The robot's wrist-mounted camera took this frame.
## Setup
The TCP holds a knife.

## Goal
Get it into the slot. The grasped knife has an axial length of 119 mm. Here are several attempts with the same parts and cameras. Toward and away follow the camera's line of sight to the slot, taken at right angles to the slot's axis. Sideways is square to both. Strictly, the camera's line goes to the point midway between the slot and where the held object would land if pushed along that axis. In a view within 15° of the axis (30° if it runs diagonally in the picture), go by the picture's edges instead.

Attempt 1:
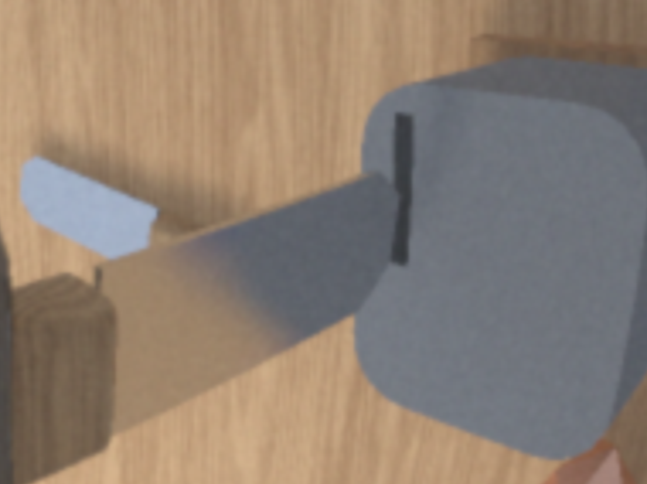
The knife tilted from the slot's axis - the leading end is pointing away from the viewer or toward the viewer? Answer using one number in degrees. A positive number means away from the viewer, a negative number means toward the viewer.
0
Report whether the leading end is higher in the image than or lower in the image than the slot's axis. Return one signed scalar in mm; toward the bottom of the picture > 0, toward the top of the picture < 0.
5
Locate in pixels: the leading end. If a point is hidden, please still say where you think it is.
(392, 230)
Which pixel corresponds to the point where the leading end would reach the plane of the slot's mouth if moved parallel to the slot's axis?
(409, 222)

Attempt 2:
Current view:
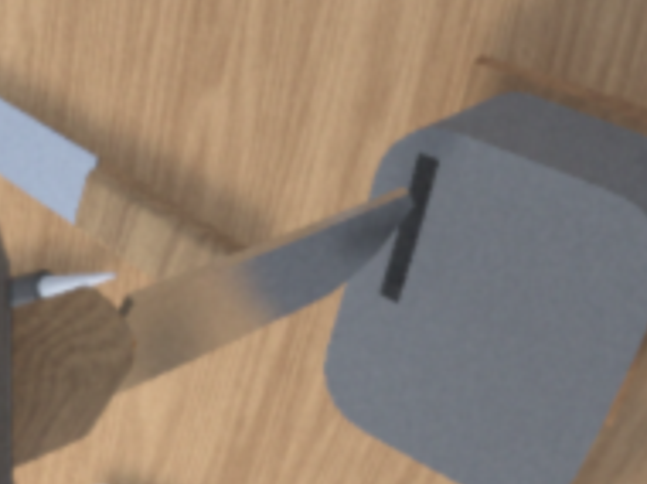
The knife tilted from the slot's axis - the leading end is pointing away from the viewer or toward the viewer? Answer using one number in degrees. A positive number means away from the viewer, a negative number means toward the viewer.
-6
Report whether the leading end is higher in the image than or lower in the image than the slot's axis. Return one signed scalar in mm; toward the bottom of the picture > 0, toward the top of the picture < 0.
-1
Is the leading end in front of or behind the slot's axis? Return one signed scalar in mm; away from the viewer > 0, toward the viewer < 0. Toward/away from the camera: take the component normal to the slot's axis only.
1
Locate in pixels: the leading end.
(392, 230)
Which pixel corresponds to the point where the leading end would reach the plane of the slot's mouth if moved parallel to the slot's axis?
(398, 226)

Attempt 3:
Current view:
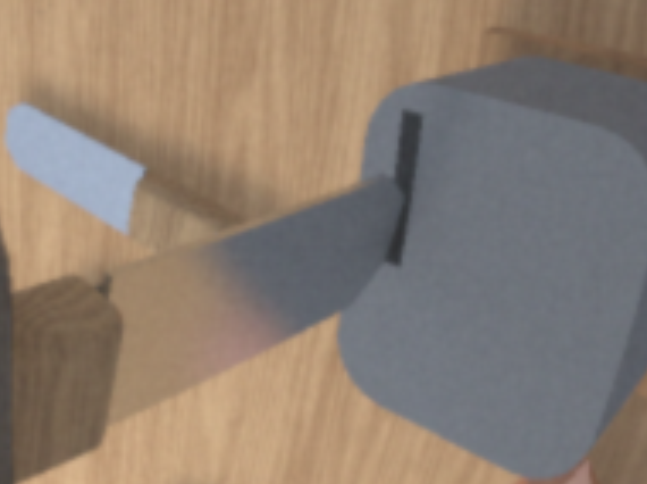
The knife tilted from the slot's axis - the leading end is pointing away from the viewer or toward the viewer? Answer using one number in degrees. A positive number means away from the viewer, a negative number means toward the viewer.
0
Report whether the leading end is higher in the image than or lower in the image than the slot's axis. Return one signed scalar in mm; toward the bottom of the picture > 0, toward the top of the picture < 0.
5
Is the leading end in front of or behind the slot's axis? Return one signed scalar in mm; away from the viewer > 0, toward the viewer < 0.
4
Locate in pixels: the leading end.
(392, 230)
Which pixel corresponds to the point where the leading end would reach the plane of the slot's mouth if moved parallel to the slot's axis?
(397, 227)

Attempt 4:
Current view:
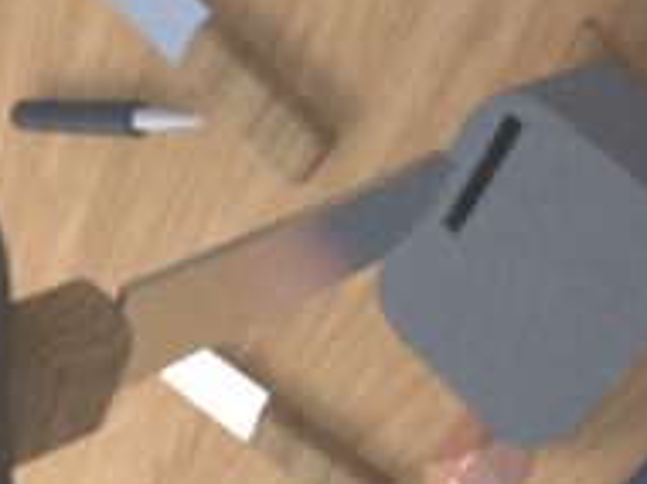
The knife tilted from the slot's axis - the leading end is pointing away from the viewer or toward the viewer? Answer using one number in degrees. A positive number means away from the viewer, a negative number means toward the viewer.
-6
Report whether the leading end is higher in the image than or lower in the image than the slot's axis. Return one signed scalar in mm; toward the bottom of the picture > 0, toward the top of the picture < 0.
-1
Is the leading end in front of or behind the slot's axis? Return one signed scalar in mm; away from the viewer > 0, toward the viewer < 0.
-6
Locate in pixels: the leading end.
(437, 193)
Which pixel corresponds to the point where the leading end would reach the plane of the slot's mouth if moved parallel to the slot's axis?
(503, 161)

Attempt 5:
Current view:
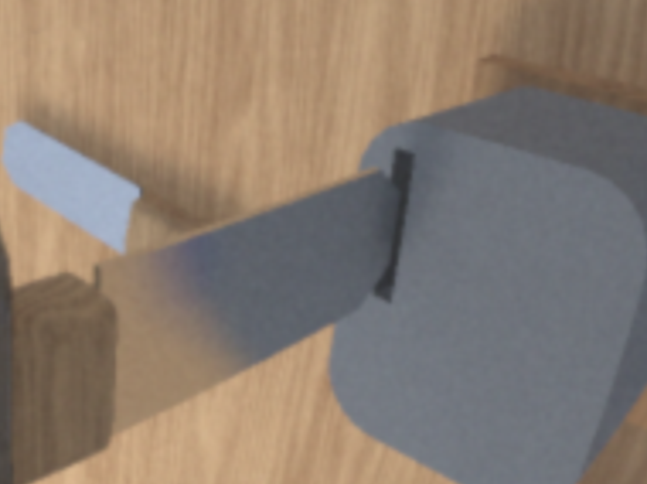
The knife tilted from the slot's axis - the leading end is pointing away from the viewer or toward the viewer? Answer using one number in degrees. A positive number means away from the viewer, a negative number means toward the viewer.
0
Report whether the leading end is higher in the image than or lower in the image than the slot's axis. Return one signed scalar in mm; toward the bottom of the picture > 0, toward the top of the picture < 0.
0
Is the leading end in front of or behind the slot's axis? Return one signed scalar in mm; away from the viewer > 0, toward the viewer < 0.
0
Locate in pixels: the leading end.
(393, 227)
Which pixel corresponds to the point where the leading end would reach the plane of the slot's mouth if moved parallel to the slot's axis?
(393, 227)

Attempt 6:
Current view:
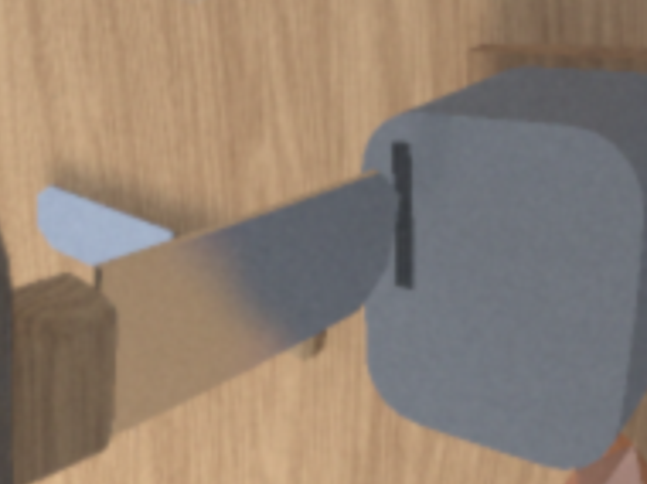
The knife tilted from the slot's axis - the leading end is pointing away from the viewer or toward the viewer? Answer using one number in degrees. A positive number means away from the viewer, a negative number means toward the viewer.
2
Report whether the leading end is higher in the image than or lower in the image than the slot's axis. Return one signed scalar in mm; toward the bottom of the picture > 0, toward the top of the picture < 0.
1
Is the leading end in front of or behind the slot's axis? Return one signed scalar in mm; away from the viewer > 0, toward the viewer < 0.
-2
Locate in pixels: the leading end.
(392, 230)
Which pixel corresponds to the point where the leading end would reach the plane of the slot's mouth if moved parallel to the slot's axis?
(413, 218)

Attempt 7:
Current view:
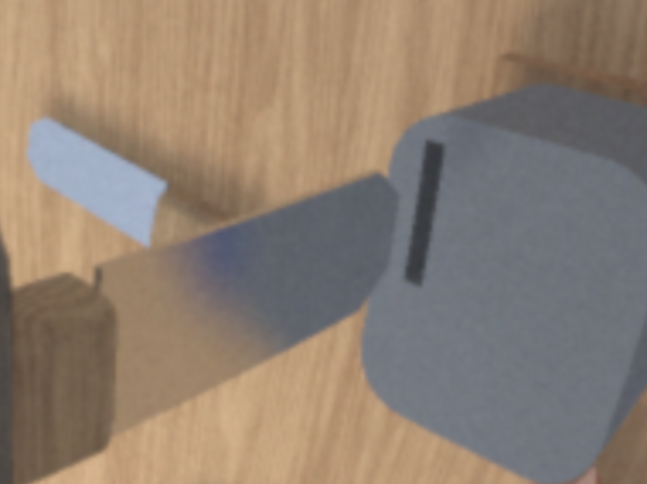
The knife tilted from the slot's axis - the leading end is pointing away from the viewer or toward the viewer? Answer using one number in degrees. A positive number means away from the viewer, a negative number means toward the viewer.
0
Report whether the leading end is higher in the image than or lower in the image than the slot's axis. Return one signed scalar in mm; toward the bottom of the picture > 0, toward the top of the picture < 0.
0
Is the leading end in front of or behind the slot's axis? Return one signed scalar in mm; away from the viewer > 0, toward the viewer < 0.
0
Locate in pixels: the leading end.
(392, 230)
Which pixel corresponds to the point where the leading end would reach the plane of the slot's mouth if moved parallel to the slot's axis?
(424, 215)

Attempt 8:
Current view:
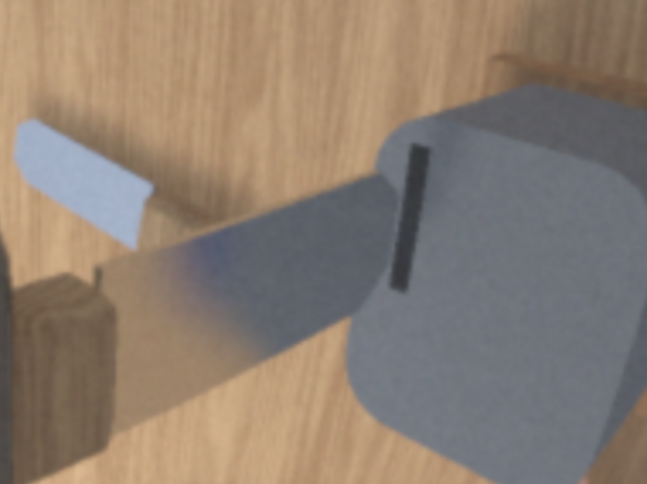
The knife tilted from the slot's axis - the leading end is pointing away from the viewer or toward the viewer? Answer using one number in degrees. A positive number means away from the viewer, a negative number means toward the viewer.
0
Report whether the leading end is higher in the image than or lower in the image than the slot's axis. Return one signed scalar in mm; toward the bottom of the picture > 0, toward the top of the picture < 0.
0
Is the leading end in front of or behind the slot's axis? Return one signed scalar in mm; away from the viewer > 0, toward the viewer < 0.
0
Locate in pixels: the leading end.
(392, 230)
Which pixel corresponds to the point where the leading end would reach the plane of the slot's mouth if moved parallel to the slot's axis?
(408, 222)
